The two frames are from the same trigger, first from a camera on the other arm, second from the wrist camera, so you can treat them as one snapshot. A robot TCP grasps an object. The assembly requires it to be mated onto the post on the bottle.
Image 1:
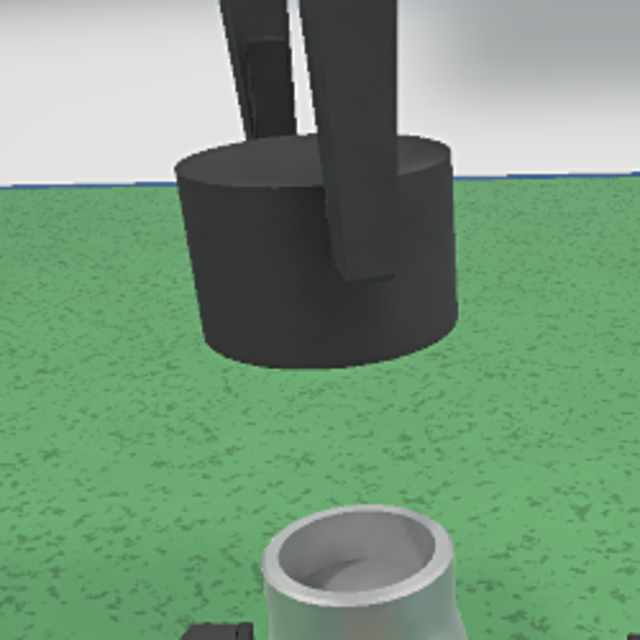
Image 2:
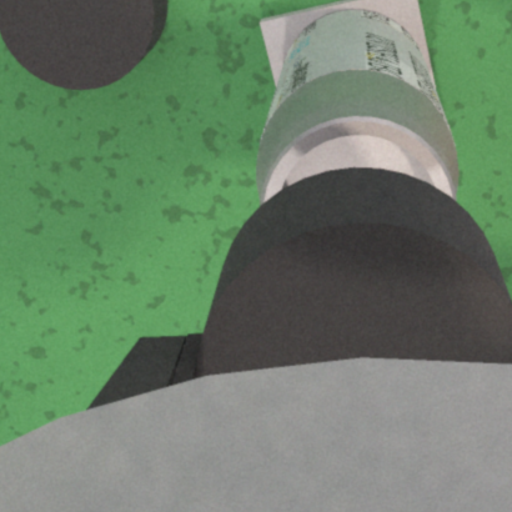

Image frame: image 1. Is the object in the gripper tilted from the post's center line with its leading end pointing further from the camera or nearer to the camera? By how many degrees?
0°
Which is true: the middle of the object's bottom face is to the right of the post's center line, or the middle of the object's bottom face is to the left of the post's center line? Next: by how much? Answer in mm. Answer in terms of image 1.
0 mm
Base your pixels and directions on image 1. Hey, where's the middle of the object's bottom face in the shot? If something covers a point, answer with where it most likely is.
[332, 323]
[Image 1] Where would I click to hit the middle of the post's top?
[357, 548]
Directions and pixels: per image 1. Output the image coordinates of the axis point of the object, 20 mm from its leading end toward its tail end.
[316, 177]
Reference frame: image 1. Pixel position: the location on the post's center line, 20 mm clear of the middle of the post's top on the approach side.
[345, 436]
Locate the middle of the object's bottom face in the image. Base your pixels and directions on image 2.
[360, 304]
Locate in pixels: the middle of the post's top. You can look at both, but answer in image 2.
[358, 214]
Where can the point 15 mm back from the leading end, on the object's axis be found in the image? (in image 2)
[362, 352]
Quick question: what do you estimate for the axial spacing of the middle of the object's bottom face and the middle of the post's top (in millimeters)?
38 mm
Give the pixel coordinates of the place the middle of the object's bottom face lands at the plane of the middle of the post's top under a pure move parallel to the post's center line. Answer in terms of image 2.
[358, 216]
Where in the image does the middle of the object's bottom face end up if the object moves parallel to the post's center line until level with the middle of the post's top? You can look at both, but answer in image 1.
[355, 548]
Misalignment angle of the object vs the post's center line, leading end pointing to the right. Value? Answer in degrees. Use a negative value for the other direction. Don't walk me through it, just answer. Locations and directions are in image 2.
0
